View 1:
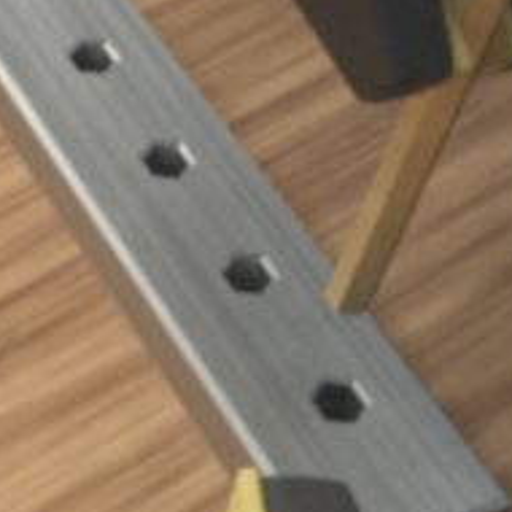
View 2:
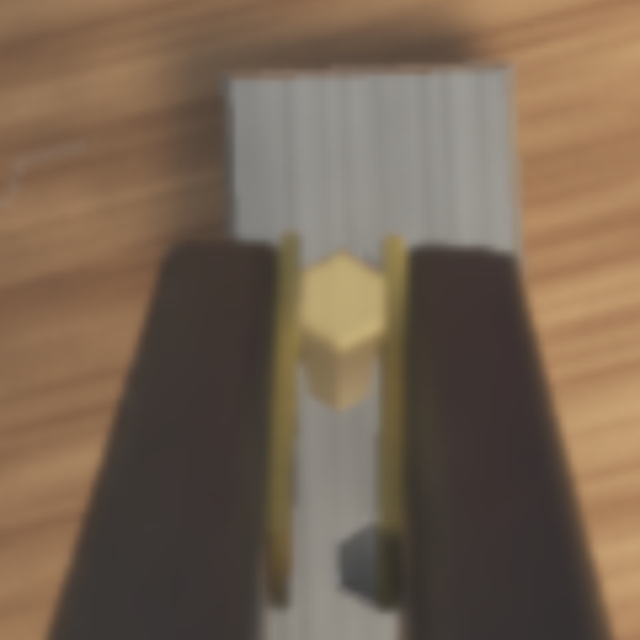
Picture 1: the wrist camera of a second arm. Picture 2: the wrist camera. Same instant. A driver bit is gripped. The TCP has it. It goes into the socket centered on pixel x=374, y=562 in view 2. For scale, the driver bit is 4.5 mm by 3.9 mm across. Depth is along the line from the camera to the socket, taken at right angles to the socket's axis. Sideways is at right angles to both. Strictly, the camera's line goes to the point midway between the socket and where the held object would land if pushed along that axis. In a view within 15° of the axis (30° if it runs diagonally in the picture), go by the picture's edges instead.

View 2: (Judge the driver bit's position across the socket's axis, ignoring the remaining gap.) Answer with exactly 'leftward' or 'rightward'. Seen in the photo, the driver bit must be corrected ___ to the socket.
rightward
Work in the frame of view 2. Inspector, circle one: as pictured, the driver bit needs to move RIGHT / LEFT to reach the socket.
Right
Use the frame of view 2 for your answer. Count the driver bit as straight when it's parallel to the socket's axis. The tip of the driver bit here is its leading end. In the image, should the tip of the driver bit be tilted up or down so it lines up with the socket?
up
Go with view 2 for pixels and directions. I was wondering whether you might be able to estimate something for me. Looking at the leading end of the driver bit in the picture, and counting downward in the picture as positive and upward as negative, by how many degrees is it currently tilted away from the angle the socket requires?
+4°
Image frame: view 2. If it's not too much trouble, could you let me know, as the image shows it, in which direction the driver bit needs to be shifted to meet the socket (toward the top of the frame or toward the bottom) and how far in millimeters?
Toward the bottom of the frame, 12 mm
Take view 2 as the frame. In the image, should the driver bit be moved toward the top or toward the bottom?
Bottom
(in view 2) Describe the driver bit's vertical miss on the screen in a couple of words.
Too far up
